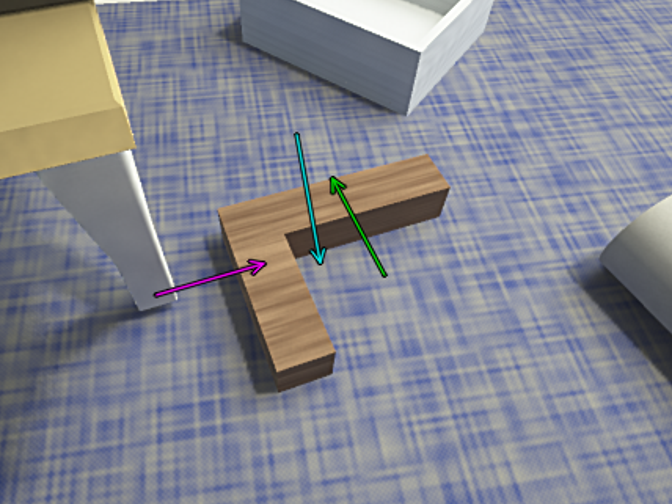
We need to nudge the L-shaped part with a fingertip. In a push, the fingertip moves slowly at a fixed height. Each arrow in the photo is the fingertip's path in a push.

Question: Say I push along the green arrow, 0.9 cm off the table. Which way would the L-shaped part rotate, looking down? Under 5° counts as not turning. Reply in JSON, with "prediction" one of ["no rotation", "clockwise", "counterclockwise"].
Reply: {"prediction": "counterclockwise"}
